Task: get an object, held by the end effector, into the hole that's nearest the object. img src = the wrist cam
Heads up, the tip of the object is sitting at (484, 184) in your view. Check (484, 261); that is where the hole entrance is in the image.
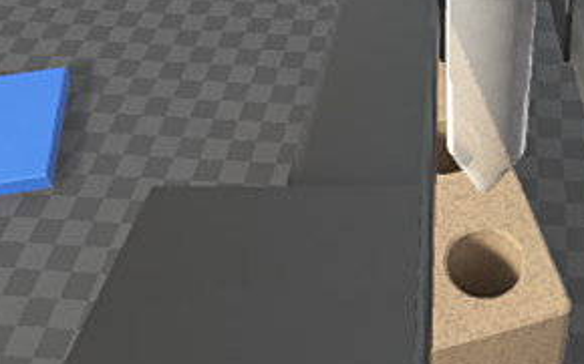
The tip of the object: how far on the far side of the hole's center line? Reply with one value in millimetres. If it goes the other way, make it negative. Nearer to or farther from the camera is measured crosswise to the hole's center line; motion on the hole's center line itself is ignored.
-4.4
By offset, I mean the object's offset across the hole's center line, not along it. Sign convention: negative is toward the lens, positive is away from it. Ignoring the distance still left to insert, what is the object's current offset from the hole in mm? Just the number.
-4.4
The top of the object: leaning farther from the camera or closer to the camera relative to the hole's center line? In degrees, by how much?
0°
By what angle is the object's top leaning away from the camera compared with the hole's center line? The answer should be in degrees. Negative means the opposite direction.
0
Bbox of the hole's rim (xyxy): [446, 228, 522, 296]
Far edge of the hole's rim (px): (485, 228)
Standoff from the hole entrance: 35.8 mm
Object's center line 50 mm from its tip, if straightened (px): (490, 13)
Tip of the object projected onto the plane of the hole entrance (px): (481, 277)
